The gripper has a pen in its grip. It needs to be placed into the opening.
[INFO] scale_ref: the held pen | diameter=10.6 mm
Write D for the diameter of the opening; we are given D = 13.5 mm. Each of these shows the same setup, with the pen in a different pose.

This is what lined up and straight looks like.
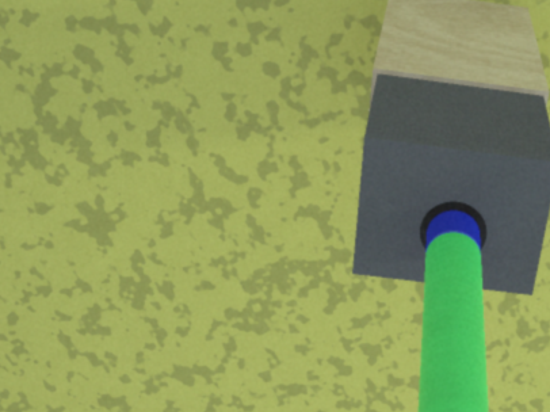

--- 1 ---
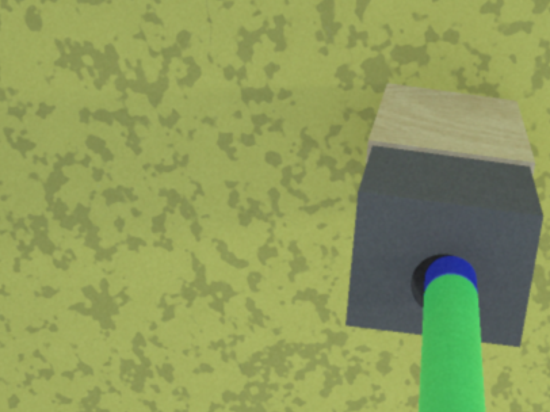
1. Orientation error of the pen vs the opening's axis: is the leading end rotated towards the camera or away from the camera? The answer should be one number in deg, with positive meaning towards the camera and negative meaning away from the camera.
2
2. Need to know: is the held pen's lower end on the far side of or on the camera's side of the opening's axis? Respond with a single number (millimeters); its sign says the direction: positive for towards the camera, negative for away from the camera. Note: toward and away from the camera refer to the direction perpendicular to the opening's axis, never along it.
2
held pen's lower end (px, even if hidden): [450, 278]
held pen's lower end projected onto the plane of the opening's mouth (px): [450, 275]
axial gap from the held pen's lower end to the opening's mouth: 2 mm

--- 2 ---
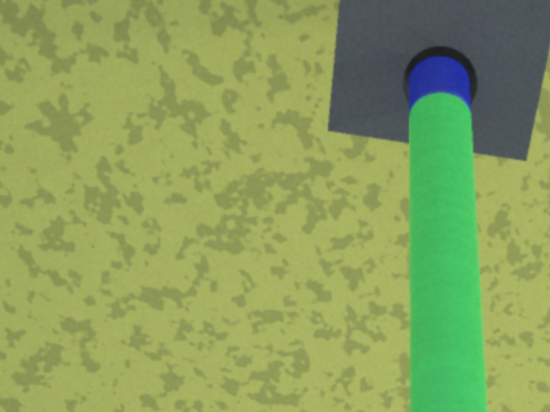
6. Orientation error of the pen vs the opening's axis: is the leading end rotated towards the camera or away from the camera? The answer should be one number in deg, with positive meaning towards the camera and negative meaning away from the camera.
20
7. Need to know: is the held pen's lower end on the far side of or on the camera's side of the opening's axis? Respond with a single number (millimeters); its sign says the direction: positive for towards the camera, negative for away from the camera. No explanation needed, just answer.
2
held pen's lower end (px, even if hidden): [439, 78]
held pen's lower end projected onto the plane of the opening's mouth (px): [439, 74]
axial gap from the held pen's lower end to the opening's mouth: 3 mm

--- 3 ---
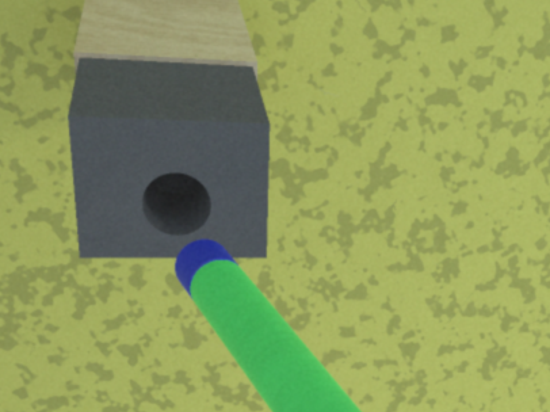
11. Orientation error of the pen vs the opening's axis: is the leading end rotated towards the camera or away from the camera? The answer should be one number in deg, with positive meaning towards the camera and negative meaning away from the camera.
-1
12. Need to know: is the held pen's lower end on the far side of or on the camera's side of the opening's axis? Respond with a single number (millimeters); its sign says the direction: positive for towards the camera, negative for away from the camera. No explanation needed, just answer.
-4
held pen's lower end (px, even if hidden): [200, 263]
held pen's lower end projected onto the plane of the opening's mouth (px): [196, 224]
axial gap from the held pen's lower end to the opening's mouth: 18 mm

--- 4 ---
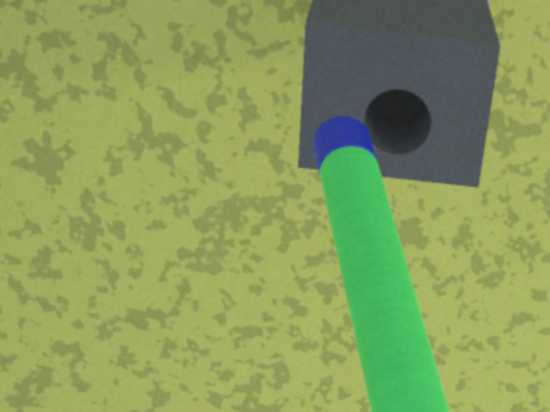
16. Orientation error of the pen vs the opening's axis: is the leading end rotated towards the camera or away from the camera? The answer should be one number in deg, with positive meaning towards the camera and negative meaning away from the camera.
12
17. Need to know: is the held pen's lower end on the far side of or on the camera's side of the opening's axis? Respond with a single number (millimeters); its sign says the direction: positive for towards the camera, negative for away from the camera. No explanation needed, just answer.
2
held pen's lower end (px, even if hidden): [340, 138]
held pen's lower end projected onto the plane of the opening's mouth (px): [345, 107]
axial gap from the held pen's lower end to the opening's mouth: 18 mm

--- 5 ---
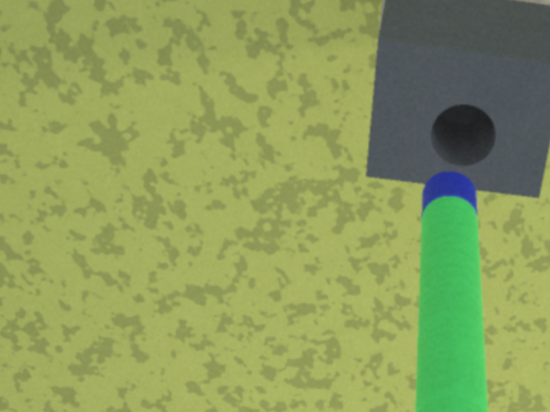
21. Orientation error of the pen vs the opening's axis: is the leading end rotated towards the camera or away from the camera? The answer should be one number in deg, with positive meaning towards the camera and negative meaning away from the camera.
2
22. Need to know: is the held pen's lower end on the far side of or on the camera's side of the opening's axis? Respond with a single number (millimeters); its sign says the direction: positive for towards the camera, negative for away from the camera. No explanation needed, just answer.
-4
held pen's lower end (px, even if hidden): [449, 193]
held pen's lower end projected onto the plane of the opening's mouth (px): [449, 153]
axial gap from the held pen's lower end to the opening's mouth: 19 mm

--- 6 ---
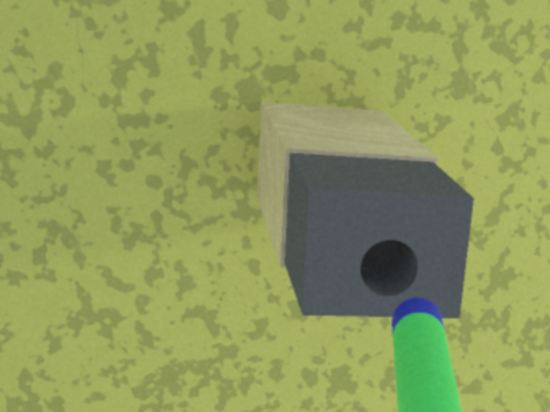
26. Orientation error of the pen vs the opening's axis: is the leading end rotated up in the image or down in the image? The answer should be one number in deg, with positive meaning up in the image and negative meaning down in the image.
-2
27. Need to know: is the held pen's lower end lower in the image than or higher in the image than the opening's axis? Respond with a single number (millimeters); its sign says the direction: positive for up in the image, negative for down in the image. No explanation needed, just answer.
-3
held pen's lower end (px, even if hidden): [416, 320]
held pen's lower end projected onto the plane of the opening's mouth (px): [392, 281]
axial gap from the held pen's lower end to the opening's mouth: 26 mm

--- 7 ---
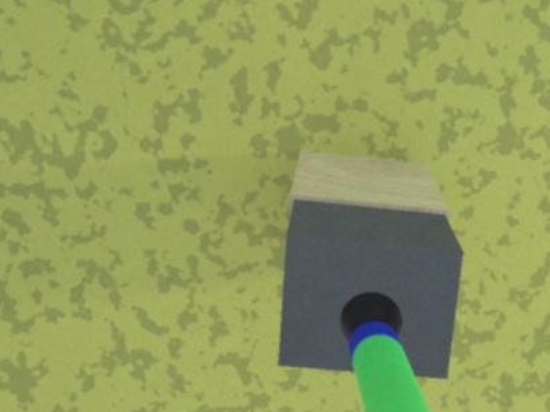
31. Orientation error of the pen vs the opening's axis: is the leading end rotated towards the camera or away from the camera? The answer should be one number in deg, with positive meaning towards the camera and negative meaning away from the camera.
-1
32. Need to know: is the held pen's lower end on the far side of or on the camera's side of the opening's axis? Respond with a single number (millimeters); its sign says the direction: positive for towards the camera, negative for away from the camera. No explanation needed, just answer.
-2
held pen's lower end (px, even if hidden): [373, 344]
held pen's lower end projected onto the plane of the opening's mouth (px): [372, 330]
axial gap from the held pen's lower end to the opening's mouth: 10 mm
